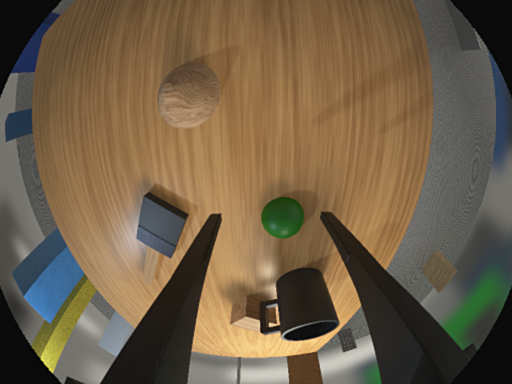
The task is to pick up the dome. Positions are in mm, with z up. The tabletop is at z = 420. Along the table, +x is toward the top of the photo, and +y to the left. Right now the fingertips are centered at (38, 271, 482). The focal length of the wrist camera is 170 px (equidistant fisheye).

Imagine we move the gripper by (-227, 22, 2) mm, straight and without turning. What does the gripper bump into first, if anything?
The mug

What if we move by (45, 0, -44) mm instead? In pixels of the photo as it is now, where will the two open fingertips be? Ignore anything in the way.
(228, 137) and (308, 138)

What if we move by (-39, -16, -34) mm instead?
(249, 234) and (317, 231)

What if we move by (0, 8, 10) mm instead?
(206, 225) and (314, 224)

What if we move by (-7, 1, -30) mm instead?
(228, 205) and (306, 204)
